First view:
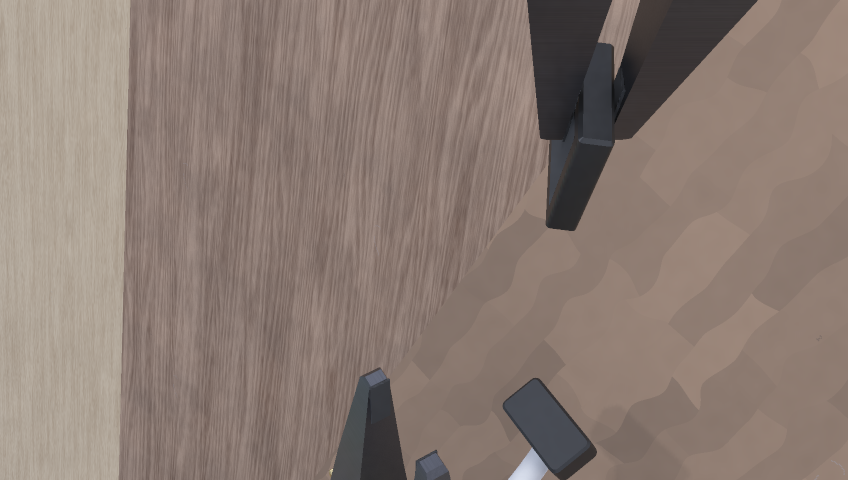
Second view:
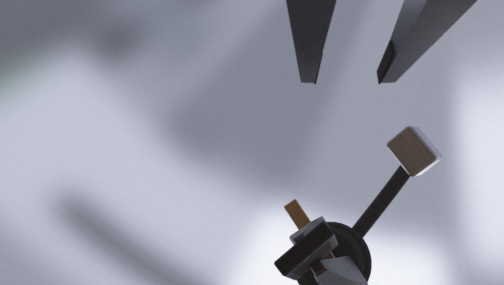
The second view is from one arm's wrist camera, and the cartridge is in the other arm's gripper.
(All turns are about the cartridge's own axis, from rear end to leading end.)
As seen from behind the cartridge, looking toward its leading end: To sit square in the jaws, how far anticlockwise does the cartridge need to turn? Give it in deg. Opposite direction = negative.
7
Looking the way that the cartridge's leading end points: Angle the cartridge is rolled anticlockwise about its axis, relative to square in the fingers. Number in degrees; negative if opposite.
-7
